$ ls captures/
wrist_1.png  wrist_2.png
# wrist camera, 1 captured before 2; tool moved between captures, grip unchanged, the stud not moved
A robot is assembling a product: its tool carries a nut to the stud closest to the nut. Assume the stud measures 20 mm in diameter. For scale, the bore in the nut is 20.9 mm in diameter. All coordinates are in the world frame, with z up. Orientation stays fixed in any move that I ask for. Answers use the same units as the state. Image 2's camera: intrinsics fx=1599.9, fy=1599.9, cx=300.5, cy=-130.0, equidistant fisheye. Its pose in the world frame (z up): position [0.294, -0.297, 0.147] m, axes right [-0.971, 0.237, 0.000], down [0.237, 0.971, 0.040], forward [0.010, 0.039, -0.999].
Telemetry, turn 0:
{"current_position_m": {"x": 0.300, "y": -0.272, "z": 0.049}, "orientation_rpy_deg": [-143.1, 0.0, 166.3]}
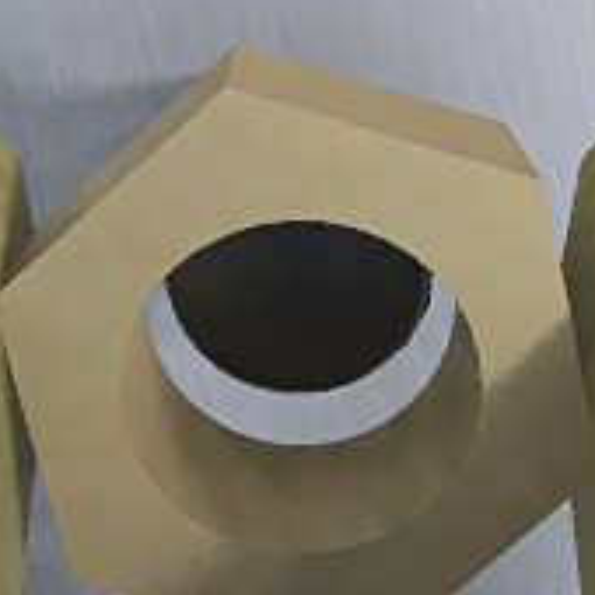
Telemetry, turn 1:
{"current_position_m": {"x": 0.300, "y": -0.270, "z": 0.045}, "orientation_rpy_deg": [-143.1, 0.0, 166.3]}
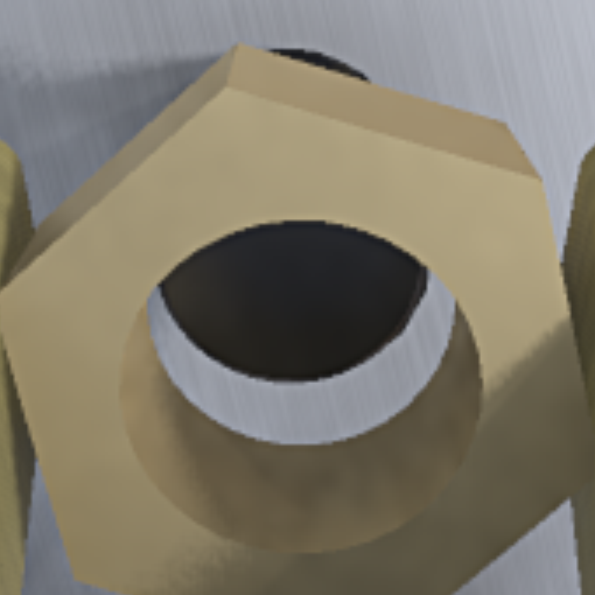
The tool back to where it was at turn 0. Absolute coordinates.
{"x": 0.300, "y": -0.272, "z": 0.049}
